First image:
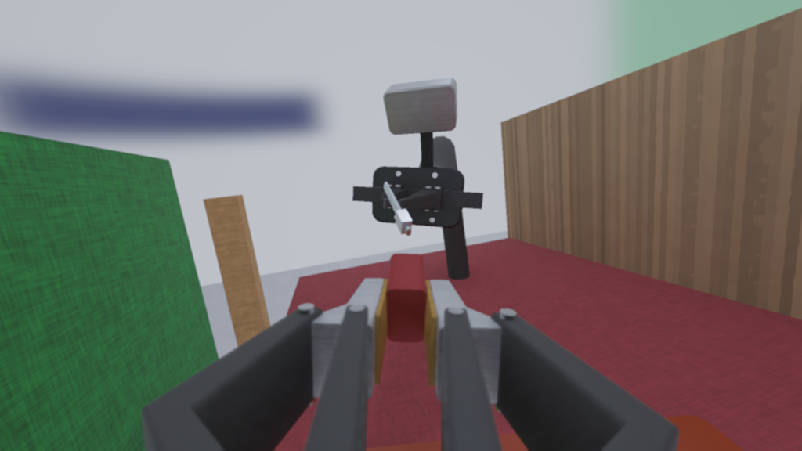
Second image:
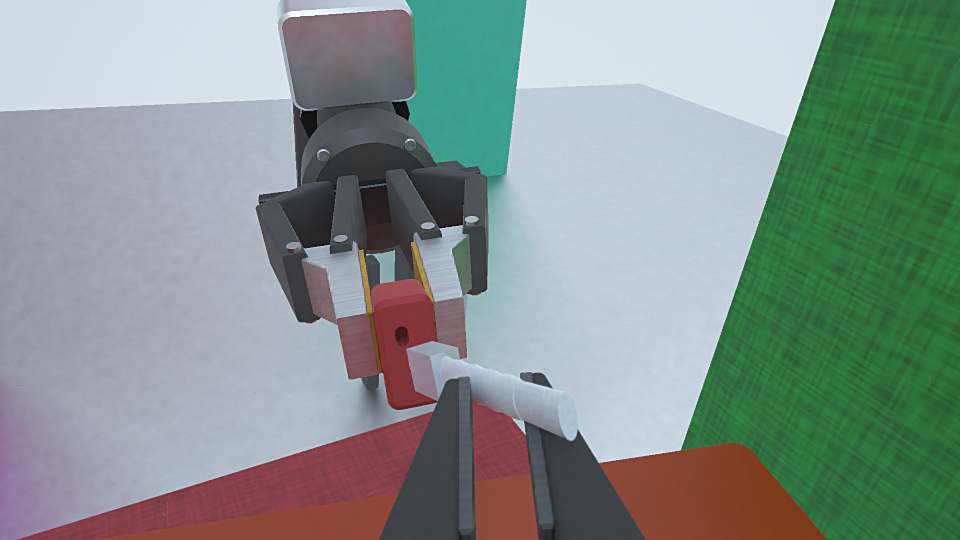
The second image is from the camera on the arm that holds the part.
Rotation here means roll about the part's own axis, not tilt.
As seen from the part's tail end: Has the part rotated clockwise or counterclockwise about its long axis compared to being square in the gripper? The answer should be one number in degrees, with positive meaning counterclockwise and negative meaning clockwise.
8
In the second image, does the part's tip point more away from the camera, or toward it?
away
